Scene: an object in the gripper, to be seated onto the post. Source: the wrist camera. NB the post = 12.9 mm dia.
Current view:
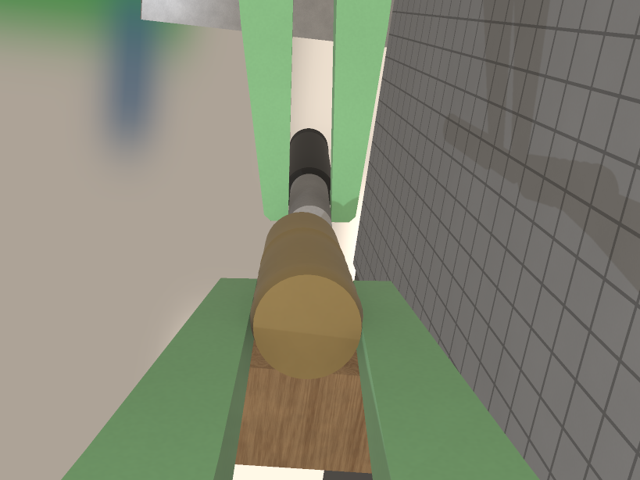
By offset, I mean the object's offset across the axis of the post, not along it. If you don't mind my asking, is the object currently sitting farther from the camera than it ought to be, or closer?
closer
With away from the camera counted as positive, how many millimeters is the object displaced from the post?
-1 mm
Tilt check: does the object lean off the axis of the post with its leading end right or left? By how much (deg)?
1.2° left
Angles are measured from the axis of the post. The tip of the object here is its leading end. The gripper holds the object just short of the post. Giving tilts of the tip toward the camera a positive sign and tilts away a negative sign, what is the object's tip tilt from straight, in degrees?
-8.2°
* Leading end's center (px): [301, 247]
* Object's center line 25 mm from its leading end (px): [303, 271]
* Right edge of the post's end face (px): [332, 227]
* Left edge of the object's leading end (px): [265, 247]
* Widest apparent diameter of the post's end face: 45 px
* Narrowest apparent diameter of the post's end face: 42 px
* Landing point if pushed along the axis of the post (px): [302, 223]
